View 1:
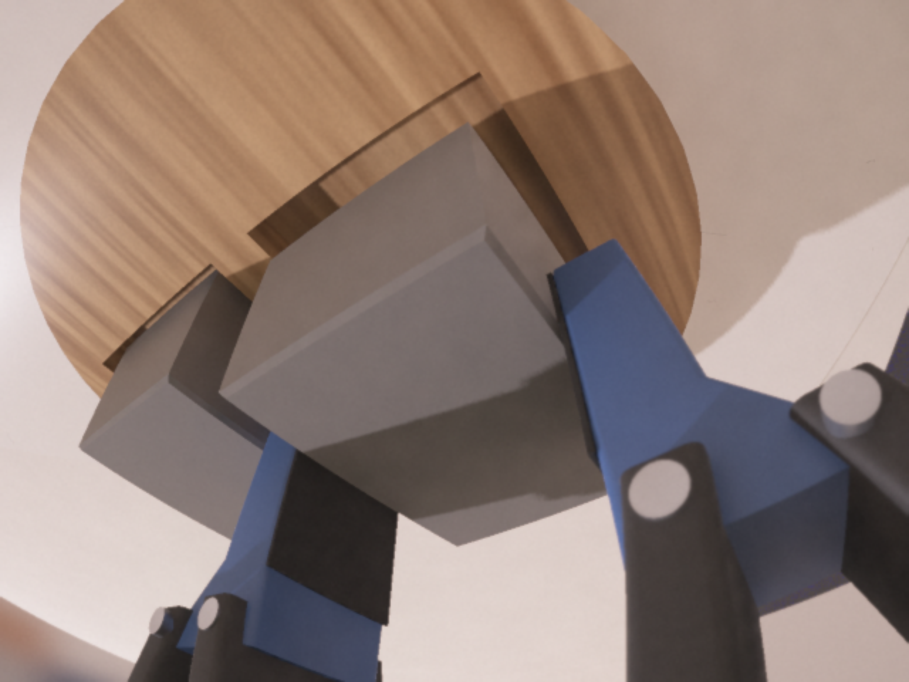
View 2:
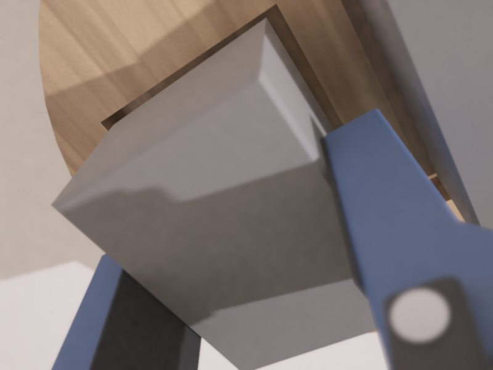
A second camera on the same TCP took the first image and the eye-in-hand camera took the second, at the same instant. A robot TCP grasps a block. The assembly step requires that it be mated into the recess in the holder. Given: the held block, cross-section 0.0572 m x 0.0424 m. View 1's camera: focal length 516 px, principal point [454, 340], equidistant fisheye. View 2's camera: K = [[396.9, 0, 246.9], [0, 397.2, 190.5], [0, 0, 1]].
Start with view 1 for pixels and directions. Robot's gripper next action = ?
Shift the block 2.6 mm to the near side. Then push it straight in.
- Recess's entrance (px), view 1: [457, 285]
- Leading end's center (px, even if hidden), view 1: [457, 302]
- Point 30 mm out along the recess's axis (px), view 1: [464, 409]
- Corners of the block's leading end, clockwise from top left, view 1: [278, 258], [466, 127], [610, 343], [452, 417]
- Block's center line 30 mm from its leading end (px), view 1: [465, 431]
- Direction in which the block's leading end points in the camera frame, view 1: [-0.03, -0.68, 0.73]
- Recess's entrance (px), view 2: [256, 174]
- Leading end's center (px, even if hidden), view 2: [256, 170]
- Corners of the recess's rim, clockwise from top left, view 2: [100, 122], [276, 3], [396, 221], [244, 282]
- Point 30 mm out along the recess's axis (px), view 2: [250, 257]
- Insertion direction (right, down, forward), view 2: [0.06, -0.57, 0.82]
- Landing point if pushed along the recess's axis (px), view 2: [256, 166]
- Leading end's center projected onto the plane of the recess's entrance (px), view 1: [457, 296]
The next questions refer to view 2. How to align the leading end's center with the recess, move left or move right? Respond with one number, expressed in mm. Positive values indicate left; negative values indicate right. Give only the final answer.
-0.2
